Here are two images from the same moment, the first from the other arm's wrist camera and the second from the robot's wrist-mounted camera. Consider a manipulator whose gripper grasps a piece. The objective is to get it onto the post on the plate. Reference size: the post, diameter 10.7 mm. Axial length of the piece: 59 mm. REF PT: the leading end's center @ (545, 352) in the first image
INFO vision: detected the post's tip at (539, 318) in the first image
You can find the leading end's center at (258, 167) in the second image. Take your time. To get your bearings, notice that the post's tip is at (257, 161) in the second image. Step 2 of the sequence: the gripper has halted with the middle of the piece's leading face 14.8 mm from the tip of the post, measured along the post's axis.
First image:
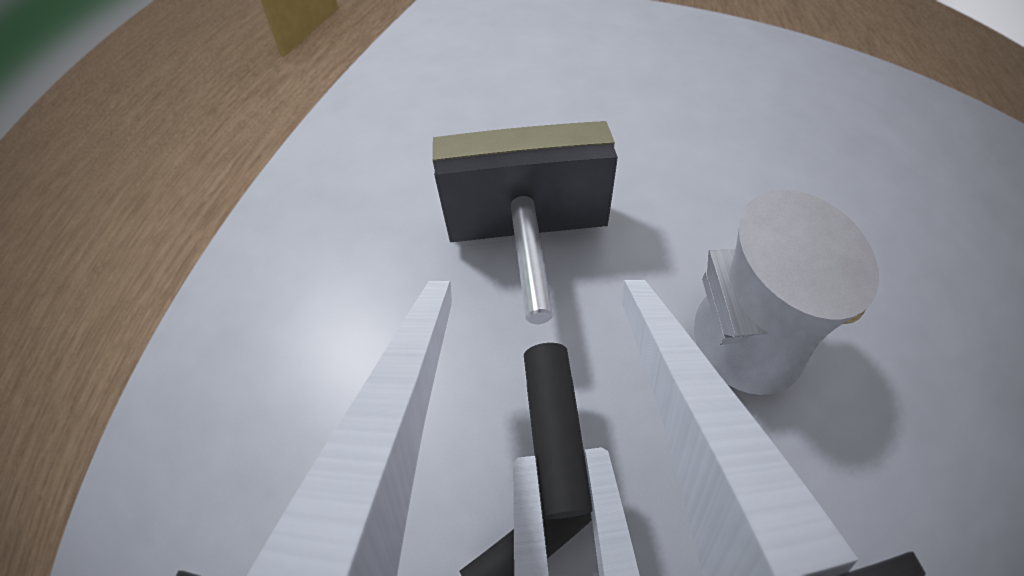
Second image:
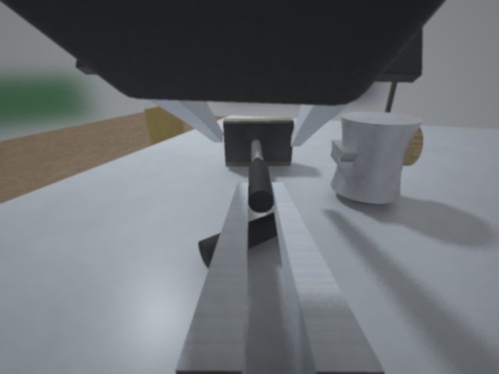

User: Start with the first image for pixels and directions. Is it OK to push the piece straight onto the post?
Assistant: Yes. It's lined up and straight, so guide it straight on.
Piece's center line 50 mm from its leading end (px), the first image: (563, 486)
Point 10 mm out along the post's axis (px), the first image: (543, 341)
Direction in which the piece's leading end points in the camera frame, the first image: [-0.09, -0.82, 0.57]
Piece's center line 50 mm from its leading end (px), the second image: (260, 195)
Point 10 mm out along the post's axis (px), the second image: (257, 165)
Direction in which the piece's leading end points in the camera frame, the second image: [0.01, -0.43, 0.90]
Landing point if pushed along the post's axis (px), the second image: (257, 161)
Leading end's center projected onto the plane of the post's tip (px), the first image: (540, 318)
